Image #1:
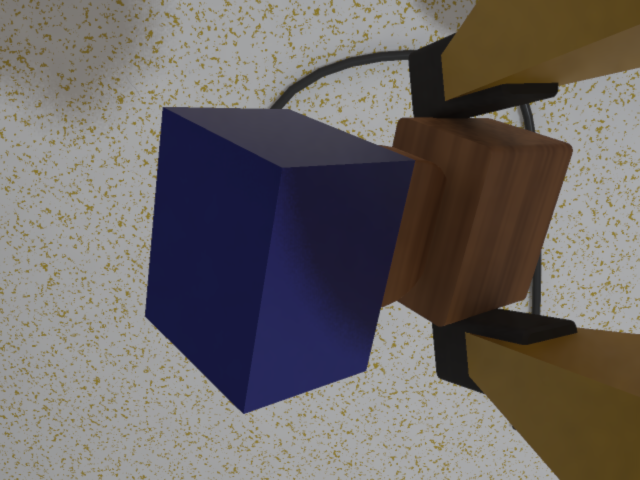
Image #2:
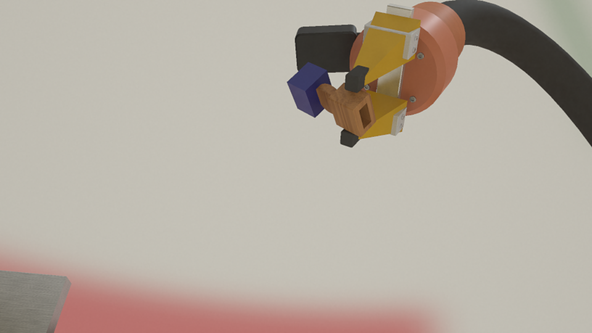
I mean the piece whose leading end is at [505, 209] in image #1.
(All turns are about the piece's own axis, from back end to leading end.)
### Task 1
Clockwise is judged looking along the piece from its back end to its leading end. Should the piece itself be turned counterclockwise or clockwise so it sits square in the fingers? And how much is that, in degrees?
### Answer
counterclockwise, 23.6°
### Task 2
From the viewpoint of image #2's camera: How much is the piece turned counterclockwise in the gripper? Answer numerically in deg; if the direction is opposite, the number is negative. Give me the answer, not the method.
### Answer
23.6
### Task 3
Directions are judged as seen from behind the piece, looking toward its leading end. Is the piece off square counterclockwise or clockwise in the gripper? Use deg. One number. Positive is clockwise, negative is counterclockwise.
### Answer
23.6
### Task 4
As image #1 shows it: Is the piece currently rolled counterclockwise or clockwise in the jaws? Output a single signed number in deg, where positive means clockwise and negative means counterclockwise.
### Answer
23.6
